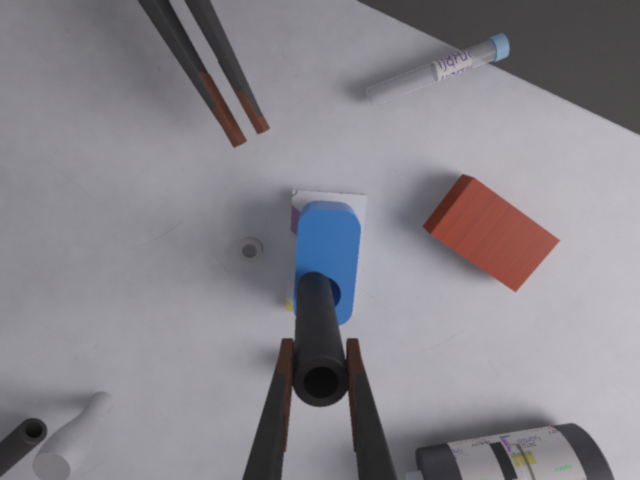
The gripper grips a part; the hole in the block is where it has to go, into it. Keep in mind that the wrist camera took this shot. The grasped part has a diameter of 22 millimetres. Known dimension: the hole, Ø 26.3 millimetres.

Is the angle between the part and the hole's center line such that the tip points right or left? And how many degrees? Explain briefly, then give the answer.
Tip at (313,287)
50 mm back along its center line: (316,317)
If it were straight, that would be at (313,323)
The difference has a component of 2.7 px right
At about 1.88 px/mm, that's 2.7 / 1.88 = 1.4 mm
Its rear end leans asin(1.4 / 50) = 2° that way, so its tip points left
Answer: 2 degrees left
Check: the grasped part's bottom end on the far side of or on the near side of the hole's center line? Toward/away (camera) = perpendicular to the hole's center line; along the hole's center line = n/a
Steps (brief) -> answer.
Tip at (313,287), hole at (321,294)
Gap along the axis ≈ 2.1 mm
Pushed straight in, it lands at (313,286)
Its miss has a component of 8.6 px to the near side
Scale that way ≈ 1.41 px/mm
Offset = 8.6 / 1.41 = 6.1 mm
Answer: near side
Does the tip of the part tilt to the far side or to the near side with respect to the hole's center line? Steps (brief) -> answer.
If it were straight, the part would be seen about 22° from end-on
It's seen about 19° from end-on
Its rear end leans 22 - 19 = 3° to the near side, so its tip points to the far side
Answer: far side
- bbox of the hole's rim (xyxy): [301, 276, 341, 312]
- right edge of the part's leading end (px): (330,287)
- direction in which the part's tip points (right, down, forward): [-0.04, -0.21, 0.98]
